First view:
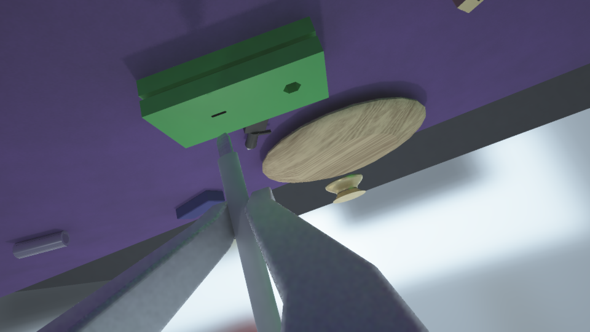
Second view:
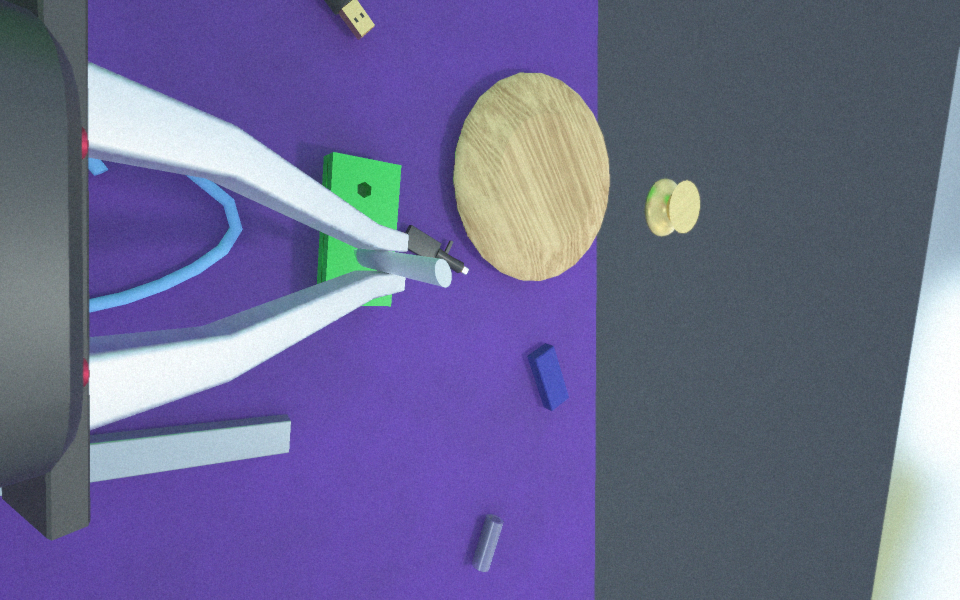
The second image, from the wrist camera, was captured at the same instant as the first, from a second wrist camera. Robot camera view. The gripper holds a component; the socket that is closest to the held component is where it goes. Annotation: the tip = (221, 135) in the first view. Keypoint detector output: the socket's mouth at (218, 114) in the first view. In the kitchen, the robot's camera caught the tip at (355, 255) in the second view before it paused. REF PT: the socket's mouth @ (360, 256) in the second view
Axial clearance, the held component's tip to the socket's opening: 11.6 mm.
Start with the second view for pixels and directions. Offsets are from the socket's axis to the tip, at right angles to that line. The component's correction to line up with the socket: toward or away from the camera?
Away
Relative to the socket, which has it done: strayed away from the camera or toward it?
toward
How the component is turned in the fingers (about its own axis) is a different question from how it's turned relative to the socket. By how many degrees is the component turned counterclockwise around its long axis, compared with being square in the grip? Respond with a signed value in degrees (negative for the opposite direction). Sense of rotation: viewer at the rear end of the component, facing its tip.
22.8
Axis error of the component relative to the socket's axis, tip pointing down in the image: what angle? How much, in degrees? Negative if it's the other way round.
0.1
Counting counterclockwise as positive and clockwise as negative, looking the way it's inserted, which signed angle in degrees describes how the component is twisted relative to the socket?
22.8°
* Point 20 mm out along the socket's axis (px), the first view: (231, 163)
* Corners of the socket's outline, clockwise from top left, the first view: (210, 116), (225, 110), (227, 112), (212, 117)
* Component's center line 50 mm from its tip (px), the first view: (259, 287)
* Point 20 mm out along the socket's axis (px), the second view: (376, 260)
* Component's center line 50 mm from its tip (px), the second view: (407, 266)
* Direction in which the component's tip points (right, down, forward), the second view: [-0.54, -0.15, 0.83]
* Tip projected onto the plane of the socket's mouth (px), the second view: (347, 254)
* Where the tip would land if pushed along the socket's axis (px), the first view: (214, 106)
